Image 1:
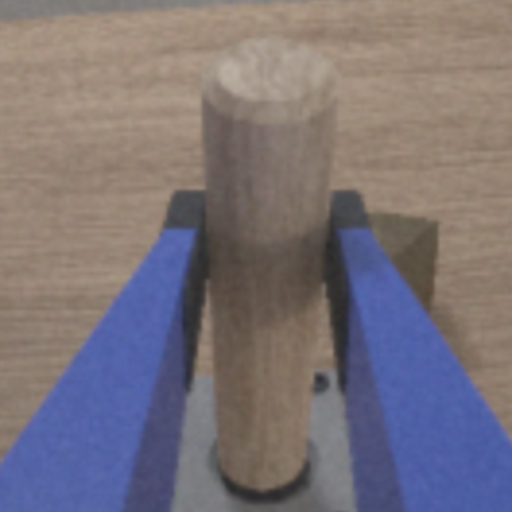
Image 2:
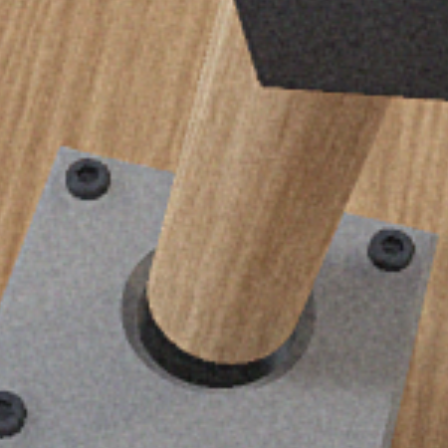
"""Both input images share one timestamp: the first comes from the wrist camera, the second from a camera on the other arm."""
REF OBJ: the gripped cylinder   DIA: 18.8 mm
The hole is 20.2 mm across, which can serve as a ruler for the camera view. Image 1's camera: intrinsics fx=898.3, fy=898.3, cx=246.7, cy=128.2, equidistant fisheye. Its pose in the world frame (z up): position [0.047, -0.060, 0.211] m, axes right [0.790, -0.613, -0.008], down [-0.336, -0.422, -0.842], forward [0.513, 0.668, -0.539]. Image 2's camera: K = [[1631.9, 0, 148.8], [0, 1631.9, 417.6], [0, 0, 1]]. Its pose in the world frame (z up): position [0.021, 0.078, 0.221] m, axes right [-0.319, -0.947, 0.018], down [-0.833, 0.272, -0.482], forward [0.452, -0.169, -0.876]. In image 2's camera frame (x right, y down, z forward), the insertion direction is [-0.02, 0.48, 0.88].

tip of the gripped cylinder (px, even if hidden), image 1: [261, 455]
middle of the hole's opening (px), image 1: [263, 460]
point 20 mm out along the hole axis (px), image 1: [264, 402]
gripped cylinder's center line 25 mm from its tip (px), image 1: [263, 392]
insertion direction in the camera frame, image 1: [0.01, 0.84, 0.54]
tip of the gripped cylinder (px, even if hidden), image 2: [221, 304]
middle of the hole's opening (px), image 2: [218, 309]
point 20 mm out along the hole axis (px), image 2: [227, 214]
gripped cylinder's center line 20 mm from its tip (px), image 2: [252, 212]
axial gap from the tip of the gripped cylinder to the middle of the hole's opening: 2 mm
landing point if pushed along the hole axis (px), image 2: [220, 313]
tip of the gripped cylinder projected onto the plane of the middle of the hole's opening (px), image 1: [261, 461]
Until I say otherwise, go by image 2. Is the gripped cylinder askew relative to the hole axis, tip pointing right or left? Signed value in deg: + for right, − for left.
-7
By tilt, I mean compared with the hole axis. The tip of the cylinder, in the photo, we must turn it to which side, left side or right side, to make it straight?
right
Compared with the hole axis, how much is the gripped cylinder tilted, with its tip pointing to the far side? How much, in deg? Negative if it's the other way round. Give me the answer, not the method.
1
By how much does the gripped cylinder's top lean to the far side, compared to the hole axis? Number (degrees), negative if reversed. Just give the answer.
-1
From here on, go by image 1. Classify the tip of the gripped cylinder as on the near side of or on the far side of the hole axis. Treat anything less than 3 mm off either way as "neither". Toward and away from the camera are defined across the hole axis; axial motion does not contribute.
neither
